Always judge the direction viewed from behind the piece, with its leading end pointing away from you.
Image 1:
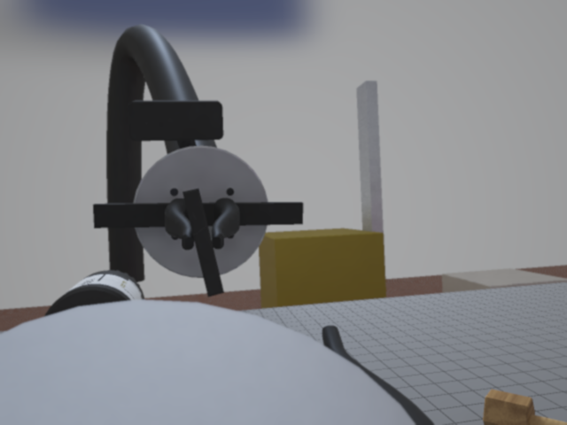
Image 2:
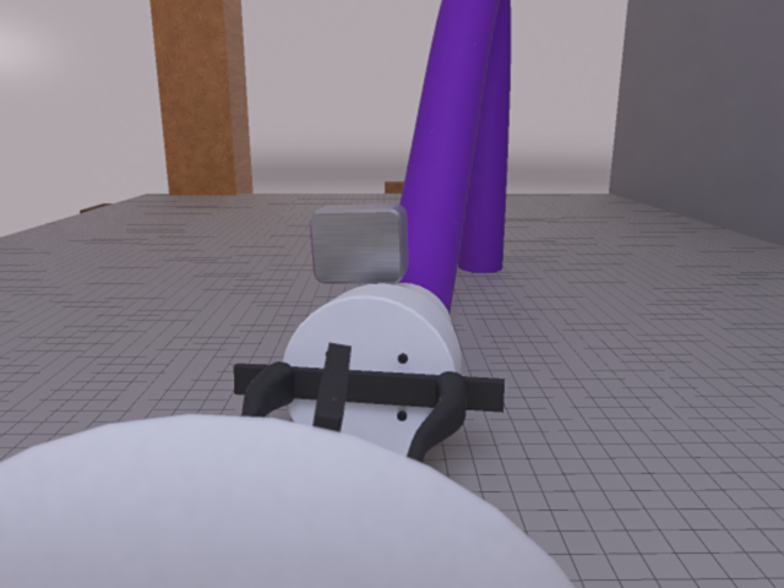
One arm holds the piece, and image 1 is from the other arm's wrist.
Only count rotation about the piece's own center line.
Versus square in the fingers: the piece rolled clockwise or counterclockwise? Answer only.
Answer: clockwise

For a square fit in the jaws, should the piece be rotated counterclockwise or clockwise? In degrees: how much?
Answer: 13 degrees counterclockwise
